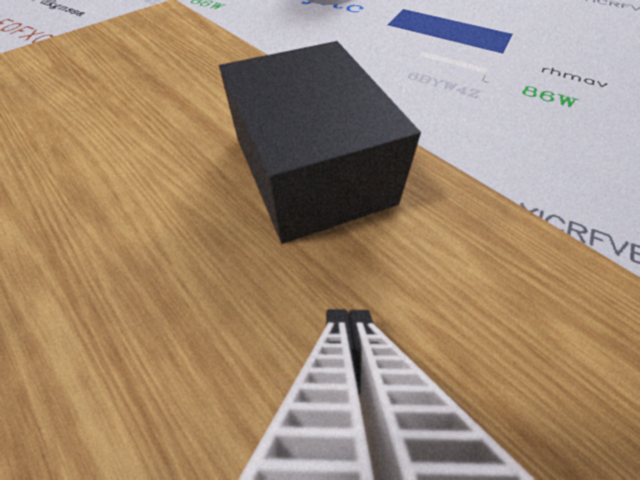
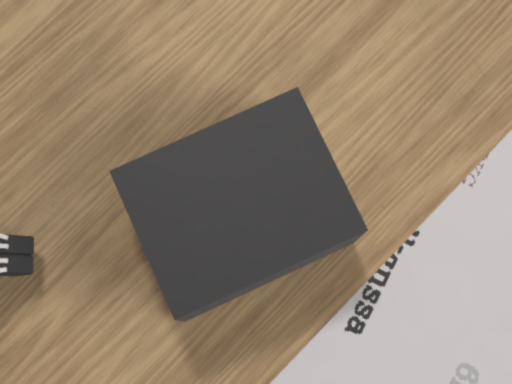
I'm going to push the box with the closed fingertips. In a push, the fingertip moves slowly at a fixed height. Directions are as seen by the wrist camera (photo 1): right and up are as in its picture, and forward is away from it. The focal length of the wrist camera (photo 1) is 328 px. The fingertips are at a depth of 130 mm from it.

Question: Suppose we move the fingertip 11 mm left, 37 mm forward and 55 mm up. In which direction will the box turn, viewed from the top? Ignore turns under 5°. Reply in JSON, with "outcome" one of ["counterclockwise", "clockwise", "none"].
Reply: {"outcome": "none"}

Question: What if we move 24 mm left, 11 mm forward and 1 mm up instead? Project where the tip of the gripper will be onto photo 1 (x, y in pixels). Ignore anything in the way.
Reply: (289, 318)

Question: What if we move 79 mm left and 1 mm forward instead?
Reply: (149, 327)

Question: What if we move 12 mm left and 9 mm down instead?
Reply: (317, 350)
